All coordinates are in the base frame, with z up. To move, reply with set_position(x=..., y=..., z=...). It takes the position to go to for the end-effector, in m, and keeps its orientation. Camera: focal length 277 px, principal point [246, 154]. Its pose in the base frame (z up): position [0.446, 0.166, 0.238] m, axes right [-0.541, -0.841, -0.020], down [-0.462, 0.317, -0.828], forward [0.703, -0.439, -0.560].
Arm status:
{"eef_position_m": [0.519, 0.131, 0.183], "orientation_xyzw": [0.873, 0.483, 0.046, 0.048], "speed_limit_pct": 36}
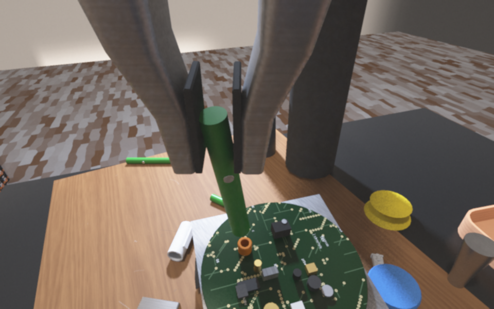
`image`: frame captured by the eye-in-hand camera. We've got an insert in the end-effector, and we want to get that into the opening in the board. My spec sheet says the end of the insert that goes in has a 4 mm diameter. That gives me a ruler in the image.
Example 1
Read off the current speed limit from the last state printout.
36%
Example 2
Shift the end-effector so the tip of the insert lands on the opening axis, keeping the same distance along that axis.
set_position(x=0.522, y=0.127, z=0.183)
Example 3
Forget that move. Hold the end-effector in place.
set_position(x=0.519, y=0.131, z=0.183)
